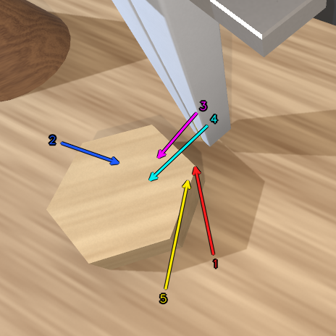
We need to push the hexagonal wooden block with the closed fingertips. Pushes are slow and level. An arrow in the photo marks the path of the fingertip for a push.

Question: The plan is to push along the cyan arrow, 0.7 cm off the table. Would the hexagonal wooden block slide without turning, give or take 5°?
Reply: Yes.
